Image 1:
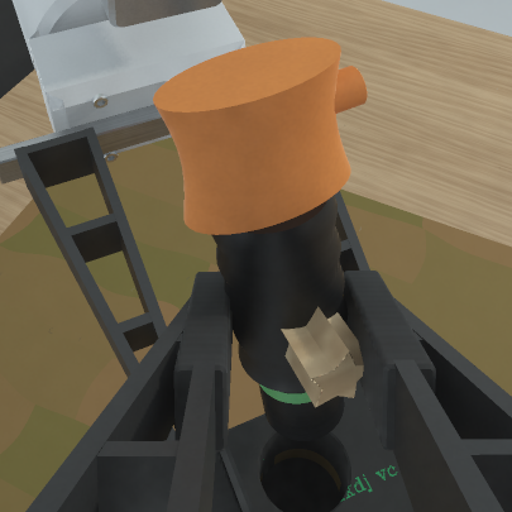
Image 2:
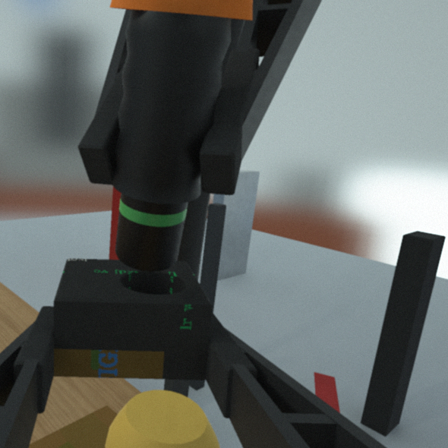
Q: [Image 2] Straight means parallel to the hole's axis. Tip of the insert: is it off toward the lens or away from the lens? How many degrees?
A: Away from the lens, 13.1°

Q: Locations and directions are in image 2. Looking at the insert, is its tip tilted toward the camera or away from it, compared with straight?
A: away

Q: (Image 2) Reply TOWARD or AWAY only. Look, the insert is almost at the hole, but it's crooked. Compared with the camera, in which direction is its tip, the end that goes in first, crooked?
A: AWAY

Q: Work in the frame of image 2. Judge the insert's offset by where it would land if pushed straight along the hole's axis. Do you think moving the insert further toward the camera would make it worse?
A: Yes

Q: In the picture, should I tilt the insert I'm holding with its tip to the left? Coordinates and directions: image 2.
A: No

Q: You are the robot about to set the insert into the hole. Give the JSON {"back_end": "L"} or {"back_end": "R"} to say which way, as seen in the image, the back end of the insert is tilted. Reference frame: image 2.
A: {"back_end": "R"}

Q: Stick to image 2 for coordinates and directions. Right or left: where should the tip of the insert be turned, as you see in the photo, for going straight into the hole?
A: right

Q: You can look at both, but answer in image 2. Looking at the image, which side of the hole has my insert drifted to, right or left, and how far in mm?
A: Left, 2.4 mm
